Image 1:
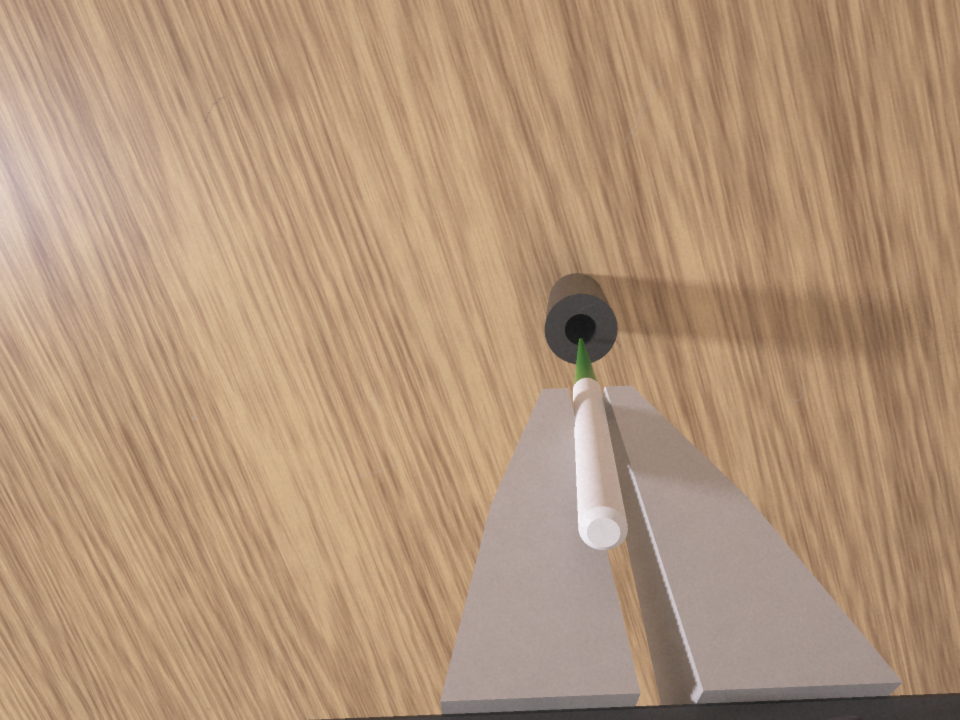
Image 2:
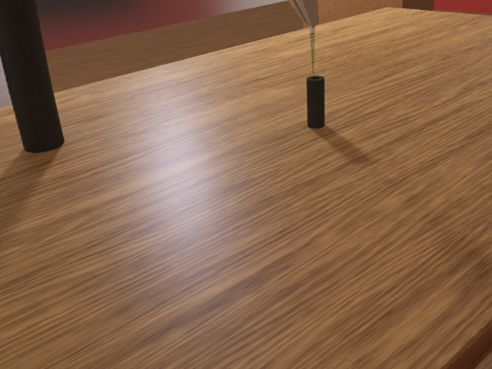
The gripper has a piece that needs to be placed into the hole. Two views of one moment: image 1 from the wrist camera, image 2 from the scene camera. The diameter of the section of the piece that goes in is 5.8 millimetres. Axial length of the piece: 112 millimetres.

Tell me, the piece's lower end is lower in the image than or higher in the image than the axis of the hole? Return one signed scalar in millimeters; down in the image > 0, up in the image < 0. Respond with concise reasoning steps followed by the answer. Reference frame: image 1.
Tip at (580, 340), hole at (580, 329)
Gap along the axis ≈ 2.2 mm
Pushed straight in, it lands at (580, 338)
Its miss has a component of 9.0 px down in the image
Scale that way ≈ 3.21 px/mm
Offset = 9.0 / 3.21 = 2.8 mm
Final answer: 2.8

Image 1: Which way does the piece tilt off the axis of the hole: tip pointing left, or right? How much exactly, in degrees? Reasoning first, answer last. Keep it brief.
Tip at (580, 340)
50 mm back along its center line: (586, 387)
If it were straight, that would be at (587, 386)
The difference has a component of 1.1 px left
At about 4.54 px/mm, that's 1.1 / 4.54 = 0.2 mm
Its tail end leans asin(0.2 / 50) = 0° that way
Final answer: 0 degrees
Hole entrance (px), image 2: (315, 78)
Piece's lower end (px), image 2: (313, 76)
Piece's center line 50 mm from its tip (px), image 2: (312, 35)
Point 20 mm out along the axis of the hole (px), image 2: (315, 61)
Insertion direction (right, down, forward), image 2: [0.07, 0.89, 0.44]
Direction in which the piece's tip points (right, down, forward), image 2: [0.08, 0.89, 0.44]
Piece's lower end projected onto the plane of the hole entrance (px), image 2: (313, 78)

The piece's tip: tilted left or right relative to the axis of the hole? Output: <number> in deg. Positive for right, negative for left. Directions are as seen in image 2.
0
